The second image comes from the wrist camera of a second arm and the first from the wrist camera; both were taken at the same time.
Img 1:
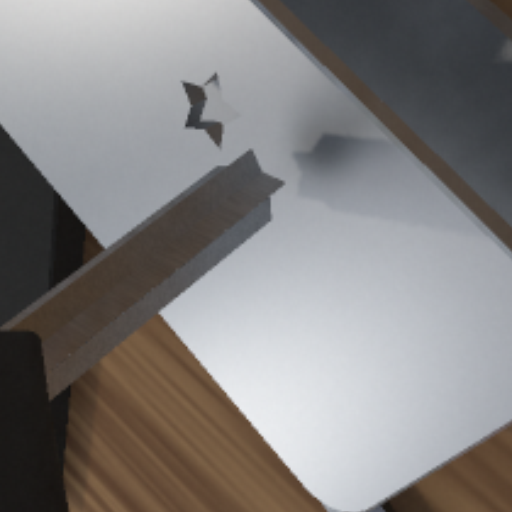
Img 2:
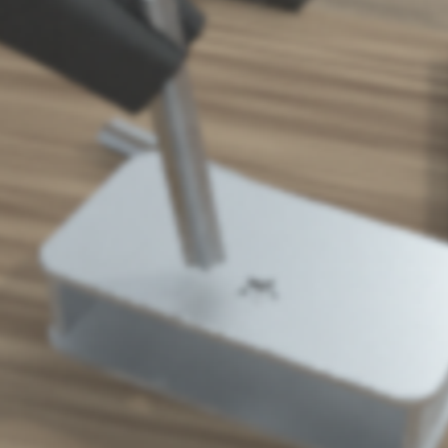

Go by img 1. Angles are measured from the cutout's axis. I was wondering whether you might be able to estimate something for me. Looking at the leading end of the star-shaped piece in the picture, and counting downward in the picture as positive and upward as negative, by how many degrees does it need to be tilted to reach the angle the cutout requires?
+6.8°
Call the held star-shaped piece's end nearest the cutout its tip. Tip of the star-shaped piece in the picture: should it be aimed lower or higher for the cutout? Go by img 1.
lower
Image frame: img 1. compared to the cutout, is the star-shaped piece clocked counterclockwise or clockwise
counterclockwise
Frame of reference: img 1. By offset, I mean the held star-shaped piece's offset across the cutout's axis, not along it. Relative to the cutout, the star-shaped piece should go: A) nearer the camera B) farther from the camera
B
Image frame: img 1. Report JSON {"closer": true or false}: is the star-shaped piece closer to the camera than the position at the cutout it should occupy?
{"closer": true}
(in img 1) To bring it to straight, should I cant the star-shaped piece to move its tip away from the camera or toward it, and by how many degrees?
Tip toward the camera, 5.5°
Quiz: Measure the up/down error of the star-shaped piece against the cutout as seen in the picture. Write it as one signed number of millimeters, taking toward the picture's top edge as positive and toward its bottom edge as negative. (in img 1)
-10.0 mm
